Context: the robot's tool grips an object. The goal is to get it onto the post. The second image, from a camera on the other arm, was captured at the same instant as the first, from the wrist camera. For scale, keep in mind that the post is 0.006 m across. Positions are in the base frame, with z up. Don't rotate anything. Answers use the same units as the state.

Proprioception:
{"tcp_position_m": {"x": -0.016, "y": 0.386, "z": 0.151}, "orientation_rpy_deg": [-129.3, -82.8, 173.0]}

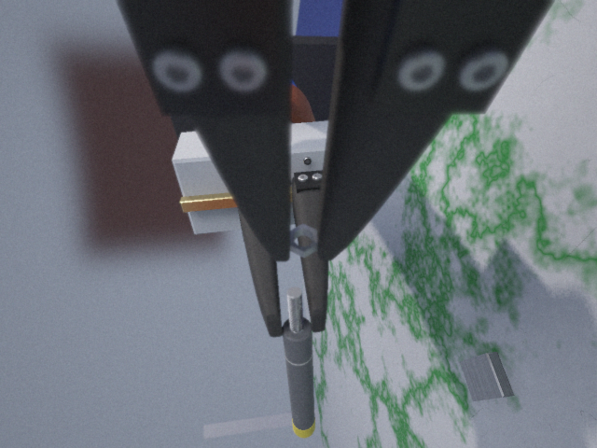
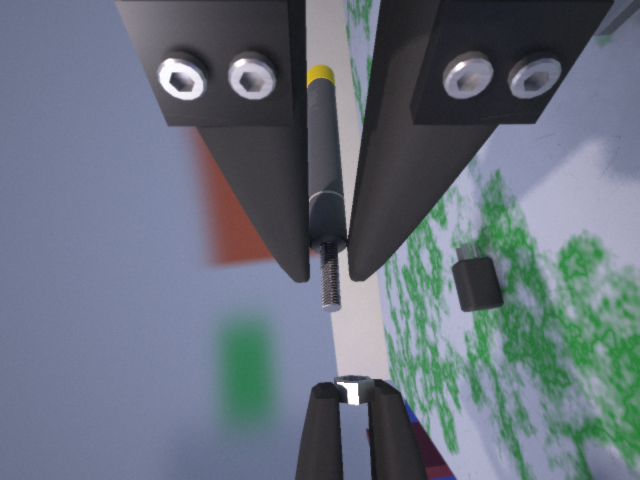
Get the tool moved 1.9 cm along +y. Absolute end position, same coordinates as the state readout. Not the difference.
{"x": -0.016, "y": 0.405, "z": 0.151}
